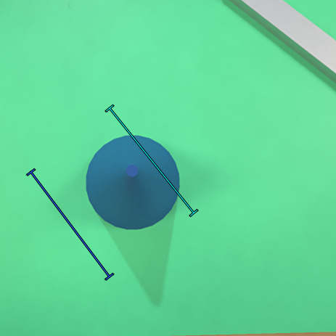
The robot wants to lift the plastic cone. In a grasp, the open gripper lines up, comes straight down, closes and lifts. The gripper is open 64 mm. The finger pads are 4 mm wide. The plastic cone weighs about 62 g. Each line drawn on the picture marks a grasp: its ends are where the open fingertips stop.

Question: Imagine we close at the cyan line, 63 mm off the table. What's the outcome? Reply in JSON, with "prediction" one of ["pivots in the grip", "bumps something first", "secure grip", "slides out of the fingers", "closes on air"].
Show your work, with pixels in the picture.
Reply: Open fingertips: (109, 108) and (193, 212)
Way in: clear.
Between the pads: nothing. They close 3 mm to the side of it.
Answer: {"prediction": "closes on air"}
